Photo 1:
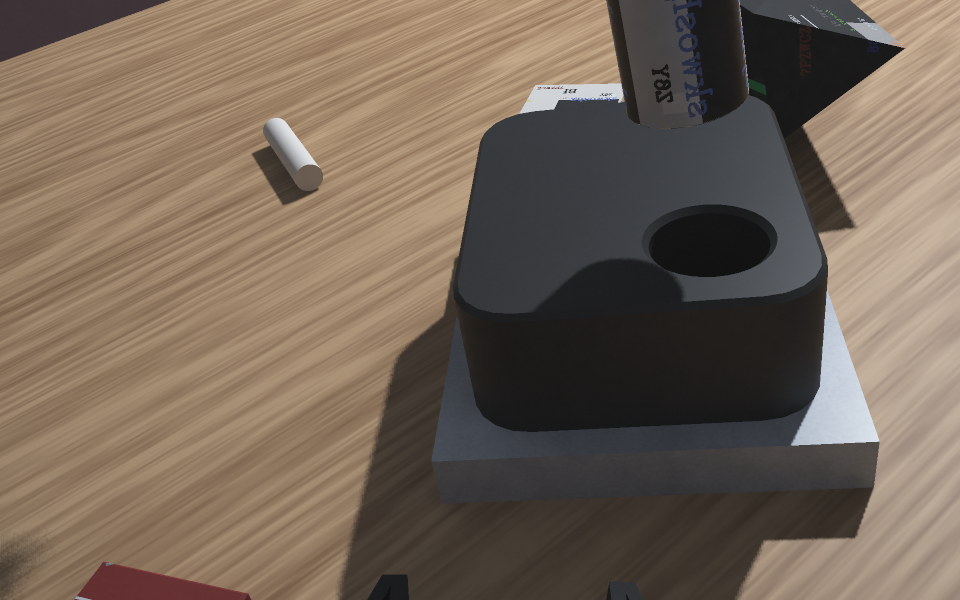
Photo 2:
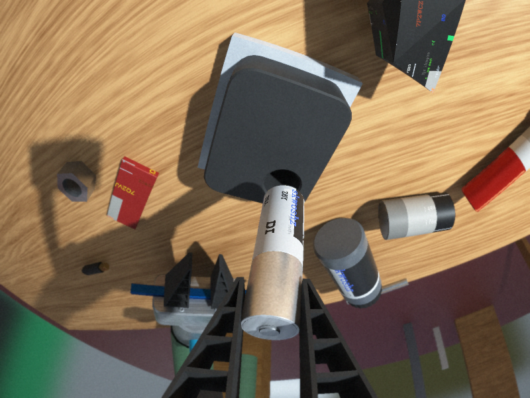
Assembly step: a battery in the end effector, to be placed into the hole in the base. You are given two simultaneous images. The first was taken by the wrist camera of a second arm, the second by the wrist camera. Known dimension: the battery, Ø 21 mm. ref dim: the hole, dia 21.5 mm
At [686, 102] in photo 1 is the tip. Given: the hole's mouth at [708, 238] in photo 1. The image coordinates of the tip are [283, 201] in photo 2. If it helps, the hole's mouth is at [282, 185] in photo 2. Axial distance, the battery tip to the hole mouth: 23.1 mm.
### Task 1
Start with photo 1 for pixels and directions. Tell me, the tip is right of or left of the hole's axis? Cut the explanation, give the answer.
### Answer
left
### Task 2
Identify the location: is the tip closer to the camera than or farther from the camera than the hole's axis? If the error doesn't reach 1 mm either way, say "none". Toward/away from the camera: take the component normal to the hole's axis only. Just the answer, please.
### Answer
farther
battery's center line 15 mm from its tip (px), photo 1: [674, 19]
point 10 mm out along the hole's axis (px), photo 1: [707, 190]
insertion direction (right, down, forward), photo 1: [0.15, 0.80, 0.58]
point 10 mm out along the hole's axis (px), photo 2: [282, 196]
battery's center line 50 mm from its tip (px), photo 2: [275, 283]
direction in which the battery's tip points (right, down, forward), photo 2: [0.12, -0.63, 0.77]
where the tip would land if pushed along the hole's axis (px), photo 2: [283, 173]
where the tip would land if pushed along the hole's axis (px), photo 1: [690, 215]
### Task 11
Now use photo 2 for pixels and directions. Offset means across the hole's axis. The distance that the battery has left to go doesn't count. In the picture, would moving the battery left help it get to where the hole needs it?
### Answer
Yes
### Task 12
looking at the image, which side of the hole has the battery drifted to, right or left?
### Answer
right
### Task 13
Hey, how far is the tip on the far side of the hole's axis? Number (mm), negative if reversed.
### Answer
-8.6
